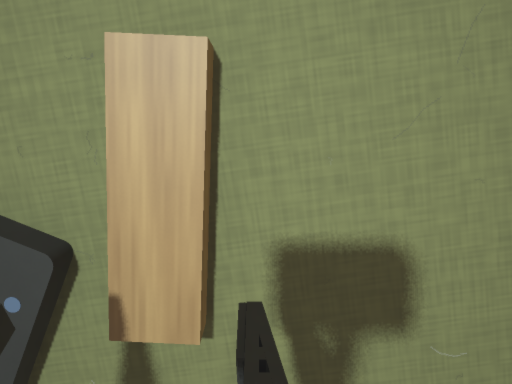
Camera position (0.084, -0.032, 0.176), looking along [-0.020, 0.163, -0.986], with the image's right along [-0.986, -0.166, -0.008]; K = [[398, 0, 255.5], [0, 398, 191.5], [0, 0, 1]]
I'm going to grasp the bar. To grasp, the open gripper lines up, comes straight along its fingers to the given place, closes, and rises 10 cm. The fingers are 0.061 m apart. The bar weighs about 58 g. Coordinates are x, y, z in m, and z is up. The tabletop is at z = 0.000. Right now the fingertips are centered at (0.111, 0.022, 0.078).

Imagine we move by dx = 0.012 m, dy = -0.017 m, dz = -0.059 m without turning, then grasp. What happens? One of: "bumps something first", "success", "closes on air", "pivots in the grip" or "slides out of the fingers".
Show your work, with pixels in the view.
Open fingertips: (72, 201) and (223, 201)
Their height above the table: 0.019 m
Way in: clear.
The fingers overlap it by 0.004 m from their tips.
Width at the pads: 0.038 m
Once gripped, the pads press on it about 5° from head-on.
Weight: about 58 g
Center of mass: (161, 194)
The pads can hold that.
Answer: success
